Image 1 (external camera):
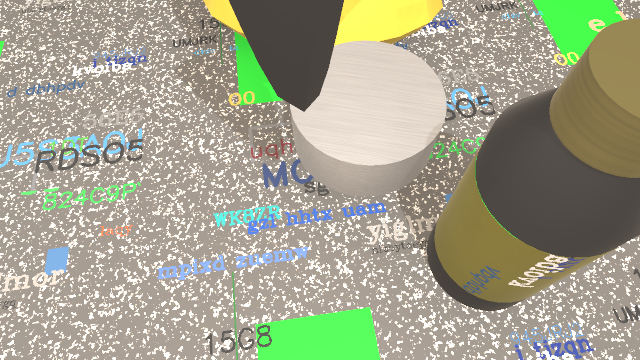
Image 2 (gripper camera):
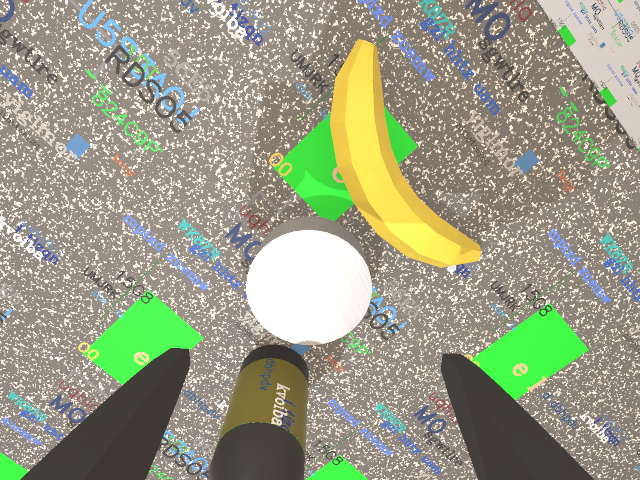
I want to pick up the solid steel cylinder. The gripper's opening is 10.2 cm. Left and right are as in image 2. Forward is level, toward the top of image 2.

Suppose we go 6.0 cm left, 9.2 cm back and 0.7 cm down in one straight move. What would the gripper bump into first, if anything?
Nothing
